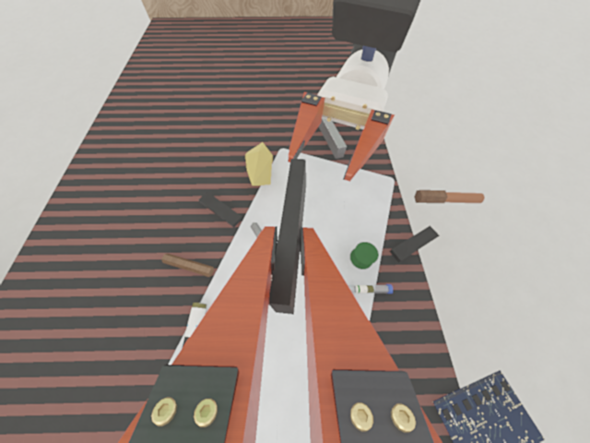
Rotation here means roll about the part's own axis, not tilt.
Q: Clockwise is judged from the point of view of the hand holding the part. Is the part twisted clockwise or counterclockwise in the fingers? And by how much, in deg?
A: counterclockwise, 6°
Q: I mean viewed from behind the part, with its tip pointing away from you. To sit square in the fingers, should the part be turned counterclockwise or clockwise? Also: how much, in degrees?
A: clockwise, 6°
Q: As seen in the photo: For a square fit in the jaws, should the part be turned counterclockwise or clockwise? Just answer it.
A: clockwise
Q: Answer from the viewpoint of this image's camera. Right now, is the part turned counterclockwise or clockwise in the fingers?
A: counterclockwise
